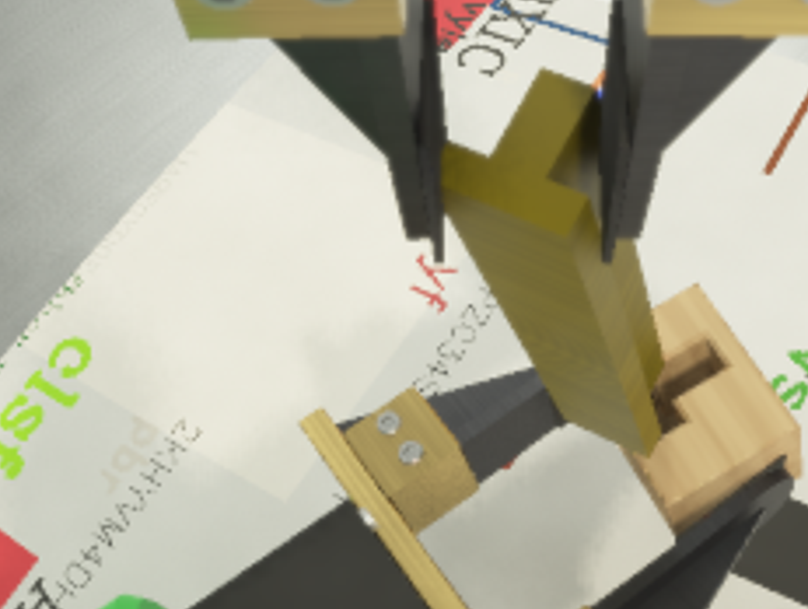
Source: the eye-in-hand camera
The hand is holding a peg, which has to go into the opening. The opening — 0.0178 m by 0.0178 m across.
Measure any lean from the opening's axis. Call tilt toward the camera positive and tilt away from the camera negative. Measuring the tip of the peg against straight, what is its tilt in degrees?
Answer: -8°
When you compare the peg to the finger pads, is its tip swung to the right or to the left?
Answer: Right
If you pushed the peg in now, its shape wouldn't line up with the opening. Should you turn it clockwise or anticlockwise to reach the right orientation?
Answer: Turn it clockwise.
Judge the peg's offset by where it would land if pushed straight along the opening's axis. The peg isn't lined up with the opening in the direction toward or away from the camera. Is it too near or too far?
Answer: Too near
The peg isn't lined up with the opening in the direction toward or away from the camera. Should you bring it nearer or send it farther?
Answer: Farther
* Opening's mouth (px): [675, 374]
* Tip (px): [627, 398]
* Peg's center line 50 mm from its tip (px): [592, 301]
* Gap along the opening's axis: 3.3 mm
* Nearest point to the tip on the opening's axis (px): [672, 366]
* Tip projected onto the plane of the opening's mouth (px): [630, 405]
